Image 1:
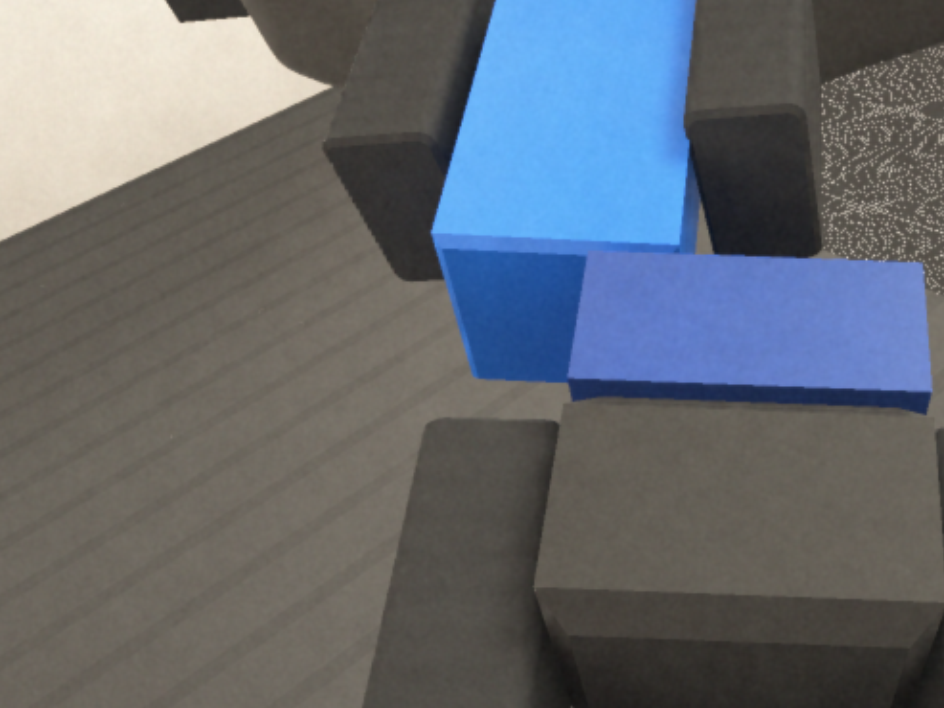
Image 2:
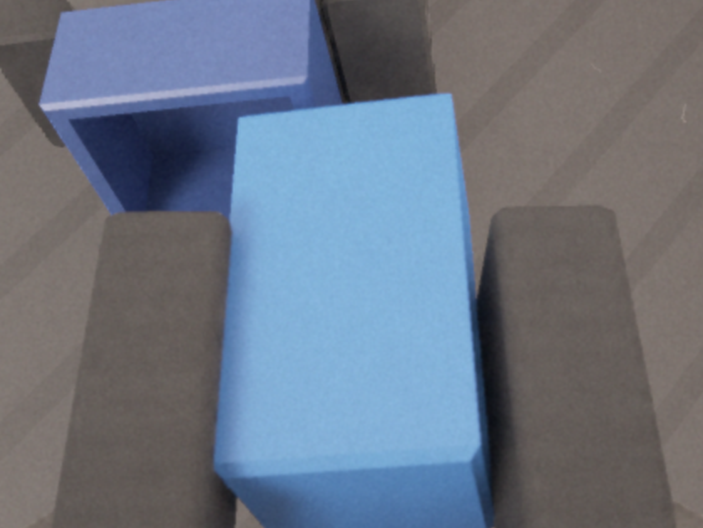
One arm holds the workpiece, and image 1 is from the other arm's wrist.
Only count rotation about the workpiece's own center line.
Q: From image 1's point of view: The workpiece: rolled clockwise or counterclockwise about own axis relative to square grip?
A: clockwise

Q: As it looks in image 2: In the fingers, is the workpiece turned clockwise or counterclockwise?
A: counterclockwise

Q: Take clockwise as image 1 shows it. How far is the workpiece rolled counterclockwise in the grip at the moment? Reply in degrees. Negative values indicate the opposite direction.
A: -9

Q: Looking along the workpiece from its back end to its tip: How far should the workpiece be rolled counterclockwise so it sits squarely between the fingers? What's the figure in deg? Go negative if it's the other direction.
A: -9
